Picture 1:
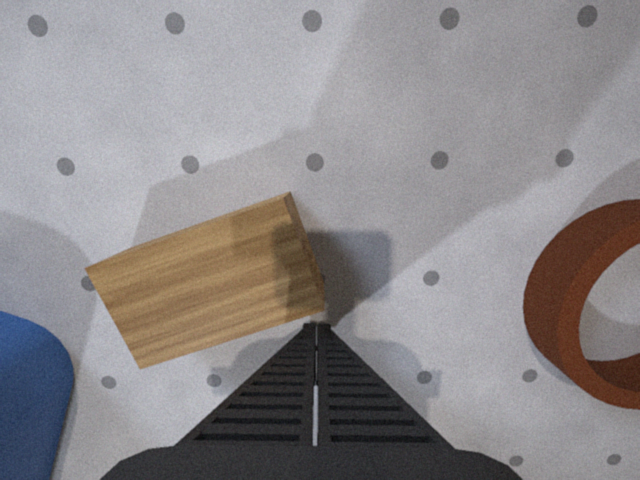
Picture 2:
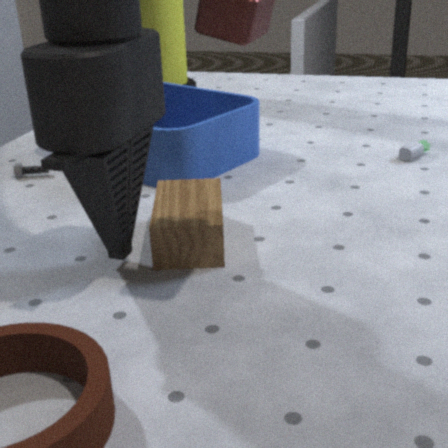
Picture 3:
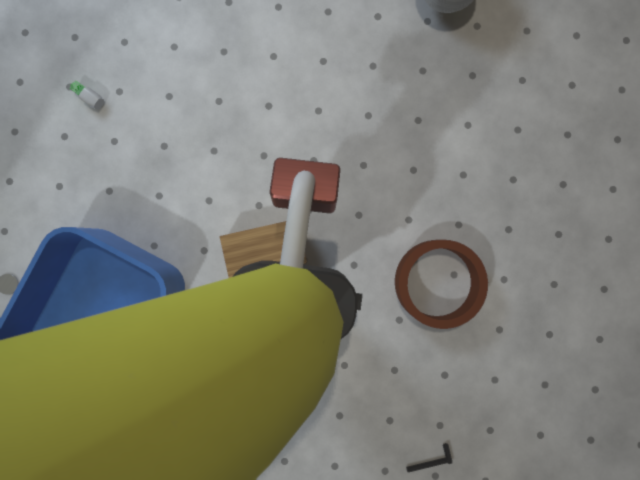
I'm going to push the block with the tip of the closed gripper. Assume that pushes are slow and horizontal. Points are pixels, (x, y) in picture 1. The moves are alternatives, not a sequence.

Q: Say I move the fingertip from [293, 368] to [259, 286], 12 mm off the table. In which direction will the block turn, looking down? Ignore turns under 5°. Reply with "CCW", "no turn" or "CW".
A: CCW

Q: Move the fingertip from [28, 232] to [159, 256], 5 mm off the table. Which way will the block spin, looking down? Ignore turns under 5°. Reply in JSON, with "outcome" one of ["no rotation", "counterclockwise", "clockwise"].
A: {"outcome": "no rotation"}

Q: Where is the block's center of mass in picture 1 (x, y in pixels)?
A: [218, 276]

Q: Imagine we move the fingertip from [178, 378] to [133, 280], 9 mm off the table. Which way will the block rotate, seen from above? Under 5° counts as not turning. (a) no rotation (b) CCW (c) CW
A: c

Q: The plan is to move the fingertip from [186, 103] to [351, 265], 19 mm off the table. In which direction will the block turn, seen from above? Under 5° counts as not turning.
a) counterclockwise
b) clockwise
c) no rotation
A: b

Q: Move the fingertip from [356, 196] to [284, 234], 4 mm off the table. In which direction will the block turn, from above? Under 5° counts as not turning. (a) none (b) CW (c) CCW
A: a

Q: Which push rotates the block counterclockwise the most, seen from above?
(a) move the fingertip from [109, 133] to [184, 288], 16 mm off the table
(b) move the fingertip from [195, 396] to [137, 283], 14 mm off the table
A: (a)
